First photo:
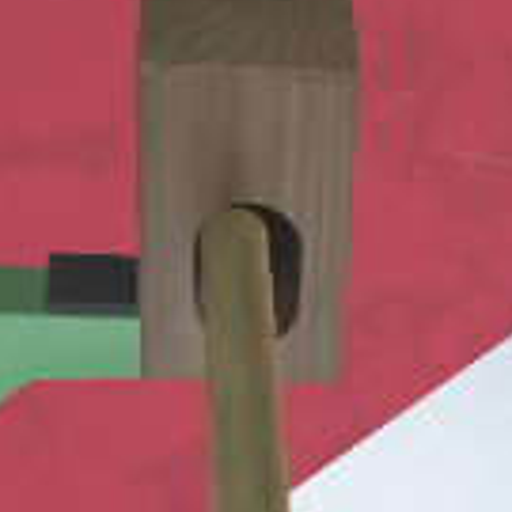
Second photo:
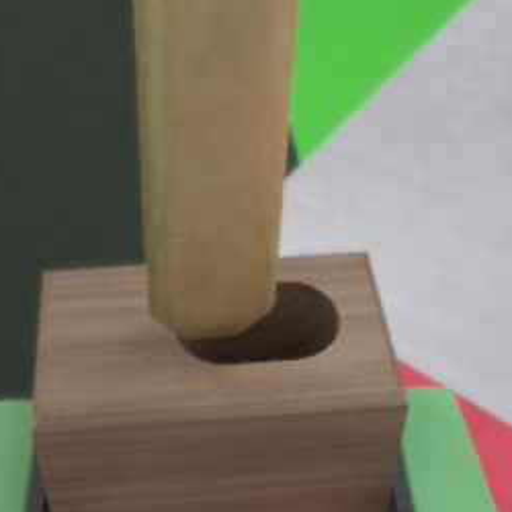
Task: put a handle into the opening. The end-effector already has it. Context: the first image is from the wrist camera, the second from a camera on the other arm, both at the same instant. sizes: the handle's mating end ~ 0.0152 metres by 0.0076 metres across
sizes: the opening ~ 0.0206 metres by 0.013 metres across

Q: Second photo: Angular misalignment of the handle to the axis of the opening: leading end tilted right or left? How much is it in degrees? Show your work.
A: Leading end at [211, 323]
30 mm back along its center line: [214, 118]
If it were straight, that would be at [206, 124]
The difference has a component of 8.1 px right
At about 9.99 px/mm, that's 8.1 / 9.99 = 0.8 mm
Its tail end leans asin(0.8 / 30) = 2° that way, so its leading end points left
=> 2 deg left
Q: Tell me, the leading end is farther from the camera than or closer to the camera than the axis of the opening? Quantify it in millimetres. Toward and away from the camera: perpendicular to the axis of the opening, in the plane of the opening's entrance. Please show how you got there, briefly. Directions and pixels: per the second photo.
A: The second photo: leading end at [211, 323], opening at [257, 321]
The first photo: leading end at [234, 245], opening at [247, 277]
Let g be the gap along the axis, d the offset away from the second photo's camera, and s the offset to the right in the second photo
s ≈ -5.6 mm
In the second photo it looks -0.4 mm out along the axis: 0.66 g + 0.75 d + 0.03 s = -0.4
In the first photo it looks -1.5 mm across the axis (right is positive): 0.99 d - 0.13 s = -1.5
Solving: g = 2.2 mm, d = -2.3 mm
=> 2.3 mm closer
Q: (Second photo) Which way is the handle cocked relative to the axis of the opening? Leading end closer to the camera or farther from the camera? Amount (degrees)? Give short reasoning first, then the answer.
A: If it were straight, the handle would be seen about 41° from end-on
It's seen about 43° from end-on
Its tail end leans 43 - 41 = 2° farther from the camera, so its leading end points closer to the camera
=> 2 deg closer
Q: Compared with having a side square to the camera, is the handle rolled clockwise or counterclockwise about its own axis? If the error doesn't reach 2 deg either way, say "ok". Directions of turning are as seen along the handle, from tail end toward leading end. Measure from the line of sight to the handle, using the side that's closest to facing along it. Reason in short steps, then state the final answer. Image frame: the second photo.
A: Across its leading end, its midline runs from [173, 327] to [248, 319]
Square to the camera, that would run from [173, 322] to [248, 323]
So it's rolled about 9° counterclockwise
=> Counterclockwise
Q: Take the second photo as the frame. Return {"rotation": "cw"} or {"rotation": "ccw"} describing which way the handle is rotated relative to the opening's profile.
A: {"rotation": "ccw"}
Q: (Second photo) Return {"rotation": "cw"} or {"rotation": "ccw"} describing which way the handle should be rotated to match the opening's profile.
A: {"rotation": "cw"}
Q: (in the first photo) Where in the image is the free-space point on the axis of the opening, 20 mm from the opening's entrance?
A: [249, 372]
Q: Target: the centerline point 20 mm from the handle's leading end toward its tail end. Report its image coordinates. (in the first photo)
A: [240, 344]
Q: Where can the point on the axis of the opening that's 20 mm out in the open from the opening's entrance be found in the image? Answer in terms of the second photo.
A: [260, 201]
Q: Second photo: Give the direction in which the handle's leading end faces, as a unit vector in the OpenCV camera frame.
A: [-0.03, 0.75, 0.66]
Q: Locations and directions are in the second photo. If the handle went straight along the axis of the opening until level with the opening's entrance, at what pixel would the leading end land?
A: [211, 334]
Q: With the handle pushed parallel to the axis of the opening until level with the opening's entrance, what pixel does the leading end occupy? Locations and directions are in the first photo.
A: [234, 235]
